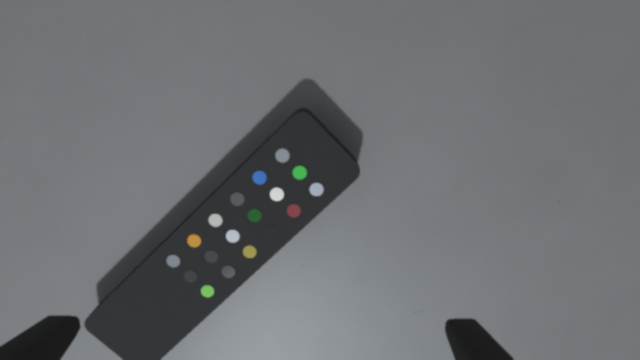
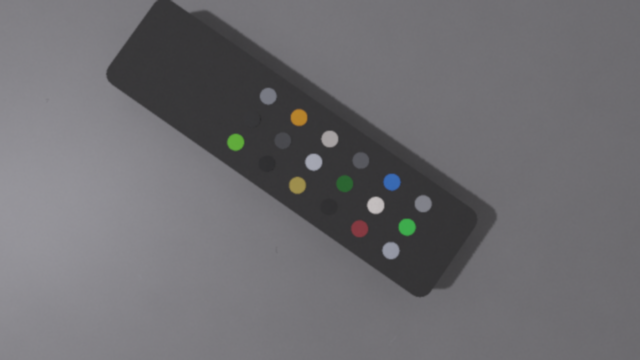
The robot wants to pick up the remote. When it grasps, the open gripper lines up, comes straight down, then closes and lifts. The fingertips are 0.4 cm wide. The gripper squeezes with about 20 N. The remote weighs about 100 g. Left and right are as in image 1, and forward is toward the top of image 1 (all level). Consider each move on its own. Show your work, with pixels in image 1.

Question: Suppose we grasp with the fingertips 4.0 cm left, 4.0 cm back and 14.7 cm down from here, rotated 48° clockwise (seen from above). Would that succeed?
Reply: Open fingertips: (166, 188) and (266, 289)
Their height above the table: 1.3 cm
Way in: clear.
The fingers overlap it by 0.5 cm from their tips.
Width at the pads: 4.3 cm
Once gripped, the pads press on it head-on.
Weight: about 100 g
Center of mass: (220, 244), 0.3 cm horizontally from the middle of where it's gripped
The pads can hold that.
Answer: Yes

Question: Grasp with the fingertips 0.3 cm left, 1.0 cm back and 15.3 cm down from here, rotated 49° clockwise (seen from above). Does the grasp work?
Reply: Open fingertips: (239, 126) and (333, 233)
Their height above the table: 0.7 cm
Way in: clear.
The fingers overlap it by 1.0 cm from their tips.
Width at the pads: 4.4 cm
Once gripped, the pads press on it head-on.
Weight: about 100 g
Center of mass: (220, 244), 5.0 cm horizontally from the middle of where it's gripped
The pads can hold that.
Answer: Yes

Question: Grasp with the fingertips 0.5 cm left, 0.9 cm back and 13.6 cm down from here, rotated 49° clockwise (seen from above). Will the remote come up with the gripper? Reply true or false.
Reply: Open fingertips: (230, 129) and (332, 243)
Their height above the table: 2.4 cm
Way in: clear.
Between the pads: nothing. They close 0.6 cm short of it.
Answer: false

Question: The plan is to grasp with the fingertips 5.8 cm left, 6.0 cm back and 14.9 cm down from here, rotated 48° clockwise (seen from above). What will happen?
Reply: Open fingertips: (136, 225) and (235, 321)
Their height above the table: 1.1 cm
Way in: clear.
The fingers overlap it by 0.7 cm from their tips.
Width at the pads: 4.3 cm
Once gripped, the pads press on it head-on.
Weight: about 100 g
Center of mass: (220, 244), 2.4 cm horizontally from the middle of where it's gripped
The pads can hold that.
Answer: It's held firmly, and lifts cleanly.

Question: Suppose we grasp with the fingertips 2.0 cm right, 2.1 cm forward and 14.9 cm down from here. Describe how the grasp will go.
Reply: Open fingertips: (257, 123) and (408, 125)
Their height above the table: 1.2 cm
Way in: clear.
The fingers overlap it by 0.6 cm from their tips.
They only catch its edge, so the first finger pushes it aside.
Answer: A finger catches its edge, and pushes it aside.
